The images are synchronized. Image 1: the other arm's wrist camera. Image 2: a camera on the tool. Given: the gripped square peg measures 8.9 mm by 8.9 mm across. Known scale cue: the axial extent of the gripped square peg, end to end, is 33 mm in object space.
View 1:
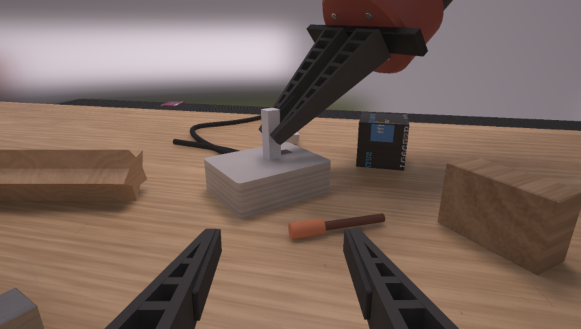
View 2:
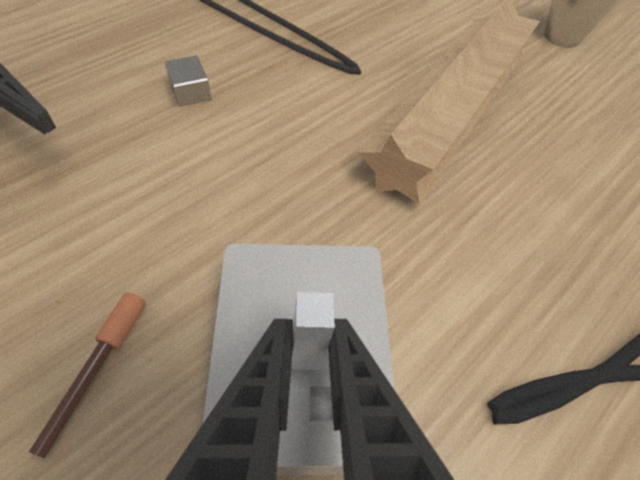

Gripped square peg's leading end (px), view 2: [306, 354]
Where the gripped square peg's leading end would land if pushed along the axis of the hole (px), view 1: [272, 157]
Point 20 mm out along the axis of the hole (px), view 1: [284, 124]
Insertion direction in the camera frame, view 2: [-0.06, 0.55, 0.83]
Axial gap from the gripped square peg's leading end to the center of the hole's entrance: 0 mm
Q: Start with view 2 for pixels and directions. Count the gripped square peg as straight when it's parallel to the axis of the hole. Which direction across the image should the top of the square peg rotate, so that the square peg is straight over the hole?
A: Left
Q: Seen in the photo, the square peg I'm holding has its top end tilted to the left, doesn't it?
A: No
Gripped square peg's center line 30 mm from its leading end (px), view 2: [314, 314]
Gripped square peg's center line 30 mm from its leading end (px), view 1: [270, 113]
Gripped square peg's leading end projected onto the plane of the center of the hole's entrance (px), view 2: [306, 355]
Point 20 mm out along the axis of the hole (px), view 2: [332, 383]
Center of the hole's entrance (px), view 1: [284, 151]
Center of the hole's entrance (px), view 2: [326, 403]
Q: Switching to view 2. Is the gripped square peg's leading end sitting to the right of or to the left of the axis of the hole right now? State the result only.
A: Left
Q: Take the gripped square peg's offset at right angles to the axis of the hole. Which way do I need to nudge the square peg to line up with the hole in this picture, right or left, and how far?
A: Right, 8 mm
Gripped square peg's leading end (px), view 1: [272, 157]
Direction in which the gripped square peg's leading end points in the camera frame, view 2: [-0.09, 0.55, 0.83]
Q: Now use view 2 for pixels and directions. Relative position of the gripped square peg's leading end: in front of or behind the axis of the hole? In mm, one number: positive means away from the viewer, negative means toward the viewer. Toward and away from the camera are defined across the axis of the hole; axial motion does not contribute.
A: 13
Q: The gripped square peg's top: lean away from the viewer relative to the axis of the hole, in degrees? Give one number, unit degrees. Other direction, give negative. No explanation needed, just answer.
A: 0.4
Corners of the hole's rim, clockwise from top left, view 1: [275, 151], [286, 149], [293, 152], [282, 154]
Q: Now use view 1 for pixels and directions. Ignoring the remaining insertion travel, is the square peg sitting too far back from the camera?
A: No.
